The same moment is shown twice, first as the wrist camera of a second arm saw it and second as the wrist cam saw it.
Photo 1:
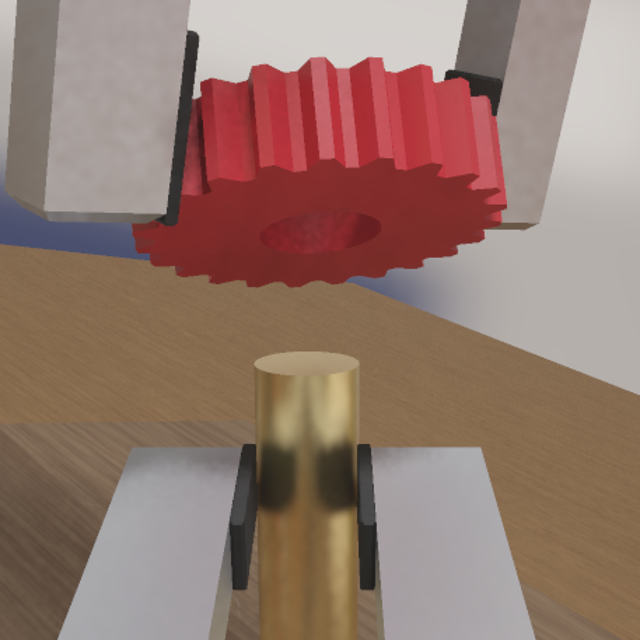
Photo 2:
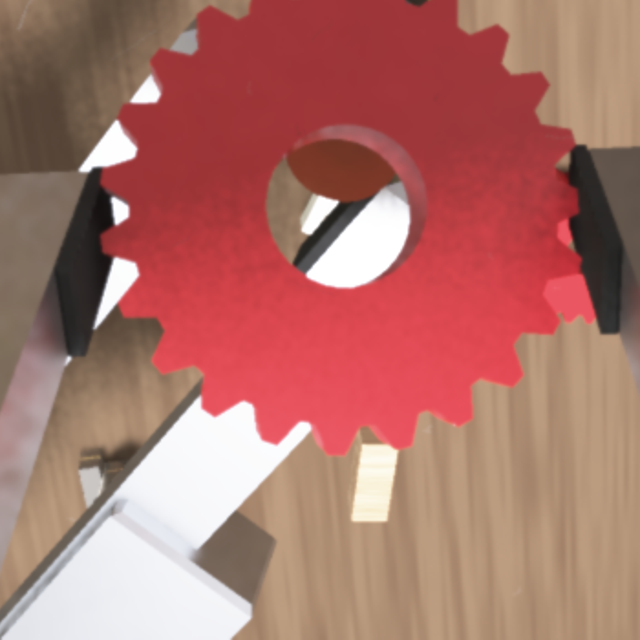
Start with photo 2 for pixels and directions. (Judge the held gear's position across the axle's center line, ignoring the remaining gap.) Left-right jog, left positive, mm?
1.2 mm
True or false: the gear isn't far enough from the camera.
False
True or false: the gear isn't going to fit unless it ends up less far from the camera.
True
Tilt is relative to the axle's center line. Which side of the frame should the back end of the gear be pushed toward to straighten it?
Left
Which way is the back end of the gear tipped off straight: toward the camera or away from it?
The back end is tipped toward the camera.
